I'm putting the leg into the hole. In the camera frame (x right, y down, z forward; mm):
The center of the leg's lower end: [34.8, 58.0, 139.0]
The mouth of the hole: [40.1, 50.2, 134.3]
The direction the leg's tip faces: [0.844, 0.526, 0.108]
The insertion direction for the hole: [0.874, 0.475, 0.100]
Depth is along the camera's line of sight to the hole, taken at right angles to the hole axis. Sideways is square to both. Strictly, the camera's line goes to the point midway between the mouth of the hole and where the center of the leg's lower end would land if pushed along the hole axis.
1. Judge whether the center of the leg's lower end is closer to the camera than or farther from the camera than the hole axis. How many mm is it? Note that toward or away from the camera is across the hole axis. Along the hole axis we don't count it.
7 mm farther

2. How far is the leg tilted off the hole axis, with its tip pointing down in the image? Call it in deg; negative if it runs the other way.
3

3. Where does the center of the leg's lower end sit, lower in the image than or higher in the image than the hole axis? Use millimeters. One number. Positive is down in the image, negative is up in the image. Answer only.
8

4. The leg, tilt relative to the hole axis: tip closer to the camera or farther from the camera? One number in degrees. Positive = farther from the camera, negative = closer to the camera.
1
